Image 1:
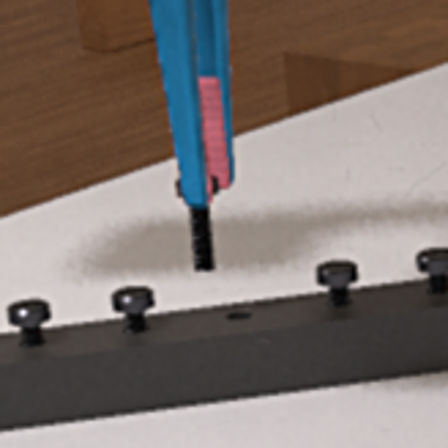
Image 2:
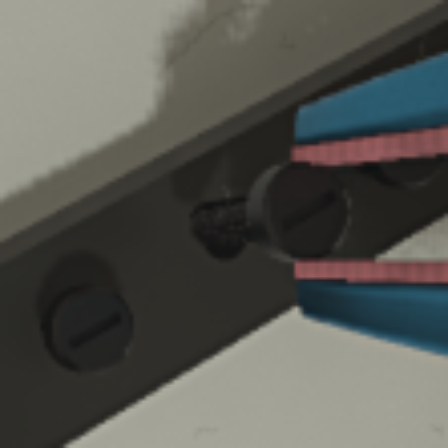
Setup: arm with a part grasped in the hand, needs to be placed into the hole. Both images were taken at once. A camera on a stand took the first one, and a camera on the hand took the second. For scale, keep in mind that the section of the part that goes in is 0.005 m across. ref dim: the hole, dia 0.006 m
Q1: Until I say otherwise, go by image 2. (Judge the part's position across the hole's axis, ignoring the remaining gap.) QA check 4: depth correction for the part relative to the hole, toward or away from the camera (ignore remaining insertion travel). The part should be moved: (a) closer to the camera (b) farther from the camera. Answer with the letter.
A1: b
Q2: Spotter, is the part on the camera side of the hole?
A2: Yes
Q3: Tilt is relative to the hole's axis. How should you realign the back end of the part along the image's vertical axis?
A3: Tilt it down
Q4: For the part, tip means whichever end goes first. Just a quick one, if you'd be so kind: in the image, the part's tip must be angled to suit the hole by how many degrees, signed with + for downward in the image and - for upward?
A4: -2°
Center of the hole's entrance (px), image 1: (238, 316)
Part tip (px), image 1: (204, 269)
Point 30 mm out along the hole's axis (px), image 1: (224, 183)
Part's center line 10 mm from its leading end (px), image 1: (200, 225)
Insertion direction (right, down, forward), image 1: [0.07, 0.94, 0.35]
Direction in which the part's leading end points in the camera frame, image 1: [0.05, 0.95, 0.31]
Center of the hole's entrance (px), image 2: (224, 235)
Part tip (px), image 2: (208, 223)
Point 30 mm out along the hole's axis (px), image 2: (372, 232)
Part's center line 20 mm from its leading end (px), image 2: (306, 210)
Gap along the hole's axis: 10.0 mm
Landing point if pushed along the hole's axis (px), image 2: (168, 225)
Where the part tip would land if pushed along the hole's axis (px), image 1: (209, 313)
